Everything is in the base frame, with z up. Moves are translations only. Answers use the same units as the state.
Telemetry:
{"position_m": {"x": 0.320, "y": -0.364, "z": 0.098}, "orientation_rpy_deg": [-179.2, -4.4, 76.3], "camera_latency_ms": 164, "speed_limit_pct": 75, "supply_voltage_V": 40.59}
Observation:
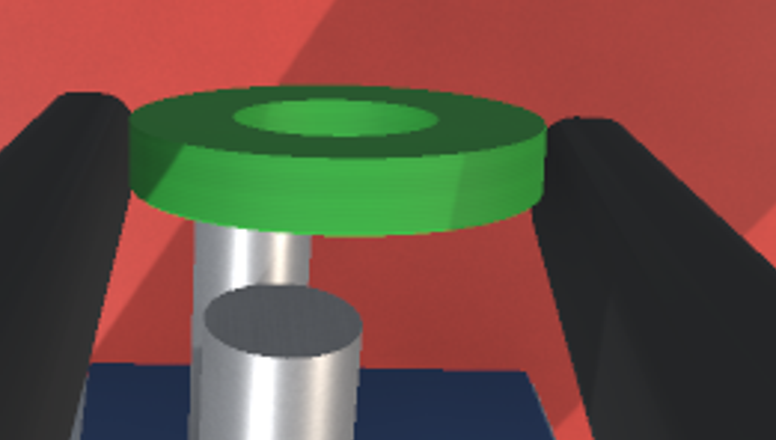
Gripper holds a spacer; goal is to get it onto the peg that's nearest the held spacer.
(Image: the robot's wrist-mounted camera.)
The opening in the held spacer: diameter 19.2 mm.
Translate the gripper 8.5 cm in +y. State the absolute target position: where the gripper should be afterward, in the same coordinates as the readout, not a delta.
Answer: {"x": 0.320, "y": -0.279, "z": 0.098}
